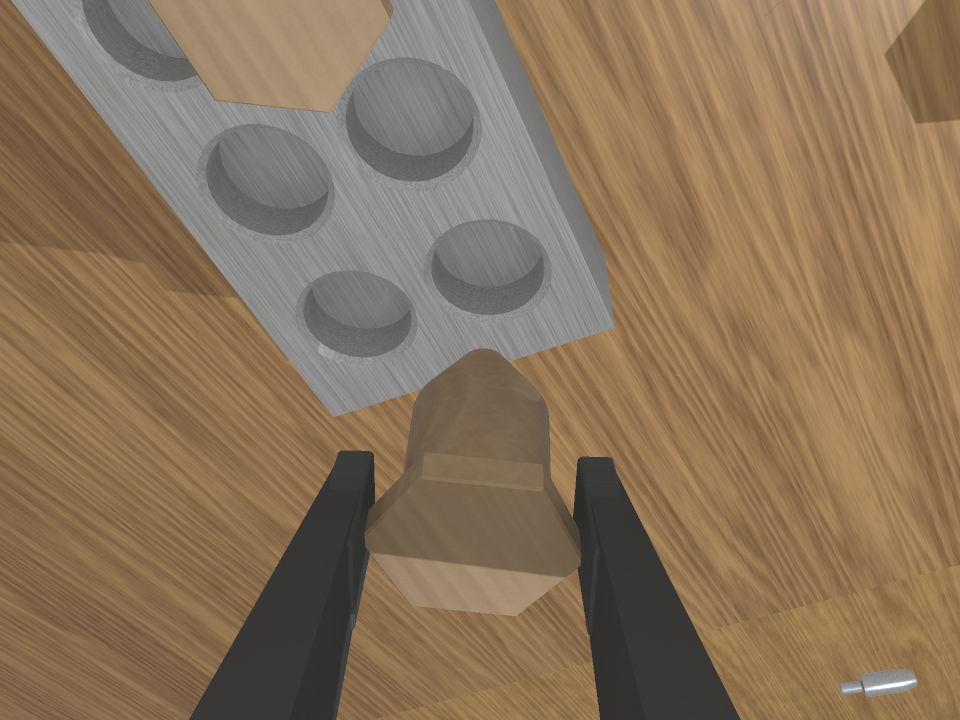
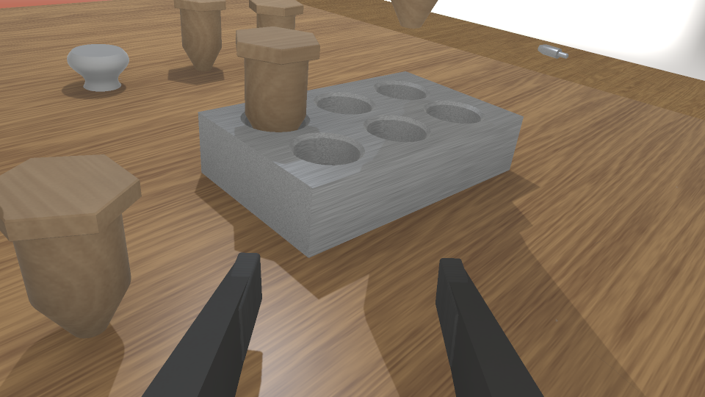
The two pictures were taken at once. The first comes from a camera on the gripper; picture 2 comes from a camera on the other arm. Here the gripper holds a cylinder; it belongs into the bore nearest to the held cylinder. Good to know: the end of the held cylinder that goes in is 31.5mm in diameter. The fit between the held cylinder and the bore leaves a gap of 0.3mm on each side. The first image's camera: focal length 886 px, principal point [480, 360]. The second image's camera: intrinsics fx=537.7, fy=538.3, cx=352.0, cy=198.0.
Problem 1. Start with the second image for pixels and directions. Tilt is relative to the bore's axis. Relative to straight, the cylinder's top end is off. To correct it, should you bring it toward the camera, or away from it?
away
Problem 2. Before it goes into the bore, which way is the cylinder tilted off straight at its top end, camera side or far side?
Camera side
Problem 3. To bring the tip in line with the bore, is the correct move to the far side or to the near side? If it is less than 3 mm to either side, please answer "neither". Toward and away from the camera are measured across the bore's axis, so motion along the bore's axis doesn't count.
neither
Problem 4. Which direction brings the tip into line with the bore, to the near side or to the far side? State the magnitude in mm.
0 mm
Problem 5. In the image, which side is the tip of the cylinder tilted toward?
Right
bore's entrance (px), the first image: [487, 274]
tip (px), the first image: [483, 367]
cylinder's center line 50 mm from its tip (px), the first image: [474, 521]
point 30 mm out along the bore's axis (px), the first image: [485, 342]
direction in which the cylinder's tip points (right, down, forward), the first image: [0.04, -0.62, 0.79]
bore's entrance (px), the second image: [401, 89]
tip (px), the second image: [410, 25]
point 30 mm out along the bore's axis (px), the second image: [408, 42]
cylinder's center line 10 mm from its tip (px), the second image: [412, 8]
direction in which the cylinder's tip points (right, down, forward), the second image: [-0.04, 0.85, 0.53]
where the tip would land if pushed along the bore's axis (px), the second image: [401, 89]
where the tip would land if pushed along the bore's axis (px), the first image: [487, 274]
